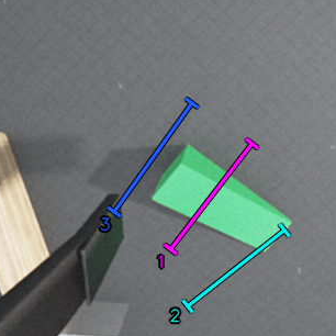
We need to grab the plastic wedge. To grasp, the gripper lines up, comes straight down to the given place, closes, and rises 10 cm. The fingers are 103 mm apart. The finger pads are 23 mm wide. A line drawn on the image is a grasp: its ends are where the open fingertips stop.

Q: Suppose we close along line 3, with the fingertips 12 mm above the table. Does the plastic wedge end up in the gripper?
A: No.
